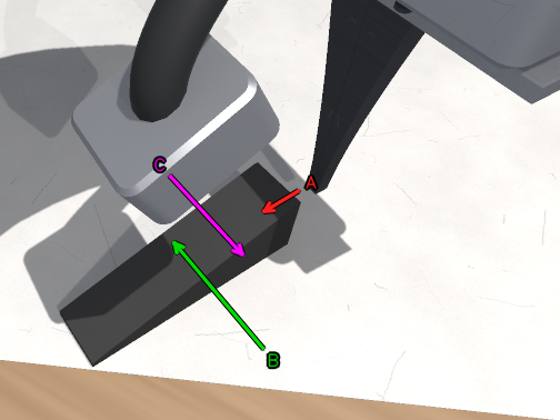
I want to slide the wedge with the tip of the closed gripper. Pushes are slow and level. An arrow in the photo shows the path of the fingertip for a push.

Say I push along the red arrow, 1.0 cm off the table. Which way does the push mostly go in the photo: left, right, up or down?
left

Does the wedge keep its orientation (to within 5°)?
Yes
